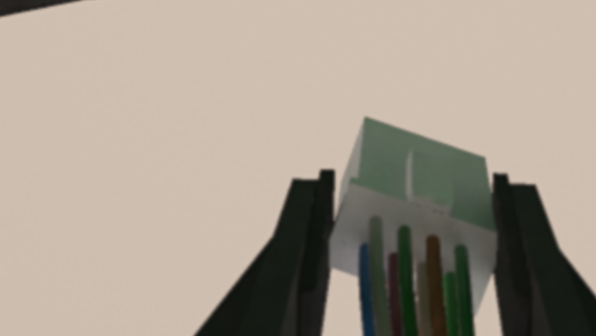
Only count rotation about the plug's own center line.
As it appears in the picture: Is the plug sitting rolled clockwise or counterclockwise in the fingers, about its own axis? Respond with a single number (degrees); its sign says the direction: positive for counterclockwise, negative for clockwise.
-18.1
